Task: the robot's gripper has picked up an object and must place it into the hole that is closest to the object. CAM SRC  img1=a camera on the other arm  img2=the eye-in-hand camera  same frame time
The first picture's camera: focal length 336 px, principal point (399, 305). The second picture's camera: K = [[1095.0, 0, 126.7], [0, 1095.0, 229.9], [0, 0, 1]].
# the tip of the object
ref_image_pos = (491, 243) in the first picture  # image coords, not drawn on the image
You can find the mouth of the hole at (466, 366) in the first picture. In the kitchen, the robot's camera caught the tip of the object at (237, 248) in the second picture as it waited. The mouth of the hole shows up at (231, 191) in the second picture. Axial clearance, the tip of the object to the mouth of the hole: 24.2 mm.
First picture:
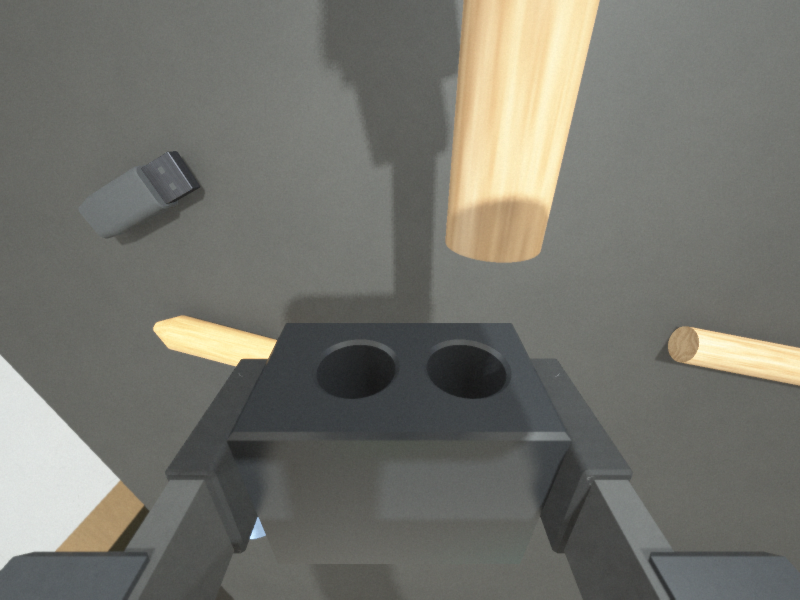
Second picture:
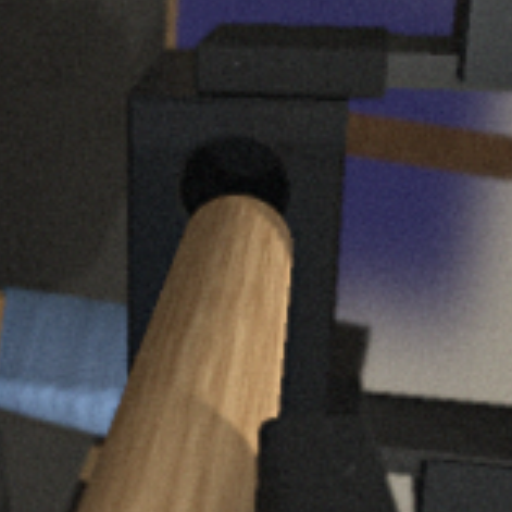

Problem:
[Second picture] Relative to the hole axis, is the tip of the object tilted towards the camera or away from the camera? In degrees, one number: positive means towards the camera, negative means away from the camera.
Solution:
0.0

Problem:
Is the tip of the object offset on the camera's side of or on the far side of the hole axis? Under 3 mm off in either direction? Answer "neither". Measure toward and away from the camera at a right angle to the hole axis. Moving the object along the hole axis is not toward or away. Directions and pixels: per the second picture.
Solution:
neither

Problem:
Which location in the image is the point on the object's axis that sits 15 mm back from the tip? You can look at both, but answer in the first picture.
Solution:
(511, 116)

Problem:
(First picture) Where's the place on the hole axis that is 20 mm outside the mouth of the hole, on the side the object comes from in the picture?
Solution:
(480, 264)

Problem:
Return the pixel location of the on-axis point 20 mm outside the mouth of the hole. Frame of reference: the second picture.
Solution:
(217, 239)

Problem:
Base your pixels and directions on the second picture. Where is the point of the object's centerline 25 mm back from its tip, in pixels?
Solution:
(216, 337)

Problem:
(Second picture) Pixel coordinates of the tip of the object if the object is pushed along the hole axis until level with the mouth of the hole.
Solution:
(250, 188)

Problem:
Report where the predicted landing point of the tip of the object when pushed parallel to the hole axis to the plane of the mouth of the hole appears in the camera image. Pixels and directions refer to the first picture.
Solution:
(471, 376)
